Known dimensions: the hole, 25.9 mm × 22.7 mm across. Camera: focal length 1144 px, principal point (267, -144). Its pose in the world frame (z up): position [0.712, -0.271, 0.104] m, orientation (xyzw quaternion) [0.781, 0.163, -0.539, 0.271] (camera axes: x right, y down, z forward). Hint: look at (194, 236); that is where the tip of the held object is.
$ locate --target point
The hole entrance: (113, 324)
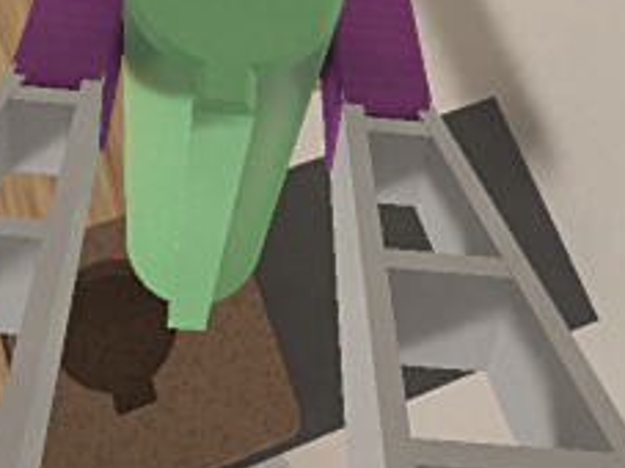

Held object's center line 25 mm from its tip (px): (202, 183)
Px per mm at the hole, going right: 5.6
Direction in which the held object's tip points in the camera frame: [-0.10, 0.56, 0.82]

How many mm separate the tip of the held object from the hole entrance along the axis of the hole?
Can't tell exactly from nearly end-on: roughly 24 to 48 mm. A look from the side would help.
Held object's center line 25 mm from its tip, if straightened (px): (206, 197)
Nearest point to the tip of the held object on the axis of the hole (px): (115, 285)
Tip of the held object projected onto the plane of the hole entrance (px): (179, 282)

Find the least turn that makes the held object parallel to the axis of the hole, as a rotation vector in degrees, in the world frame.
[0, 0, -5]

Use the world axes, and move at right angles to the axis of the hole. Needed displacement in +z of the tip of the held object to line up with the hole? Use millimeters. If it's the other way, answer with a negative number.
13.3

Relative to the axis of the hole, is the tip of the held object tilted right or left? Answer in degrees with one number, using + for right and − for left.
1

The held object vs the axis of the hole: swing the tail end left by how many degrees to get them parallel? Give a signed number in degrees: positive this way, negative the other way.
-1

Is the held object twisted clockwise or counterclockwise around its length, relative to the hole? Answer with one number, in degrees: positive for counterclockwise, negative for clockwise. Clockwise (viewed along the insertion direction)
-24

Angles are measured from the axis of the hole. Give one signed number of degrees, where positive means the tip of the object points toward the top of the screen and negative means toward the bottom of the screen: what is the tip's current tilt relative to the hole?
-5

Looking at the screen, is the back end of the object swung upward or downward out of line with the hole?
upward

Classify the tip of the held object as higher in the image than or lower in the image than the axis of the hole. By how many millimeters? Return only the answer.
7.3 mm higher

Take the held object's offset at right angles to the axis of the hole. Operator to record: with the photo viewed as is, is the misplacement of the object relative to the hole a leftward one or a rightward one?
Rightward

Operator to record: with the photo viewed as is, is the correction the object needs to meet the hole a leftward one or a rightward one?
Leftward

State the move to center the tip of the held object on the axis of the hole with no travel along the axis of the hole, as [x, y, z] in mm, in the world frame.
[2.5, -1.2, 13.3]
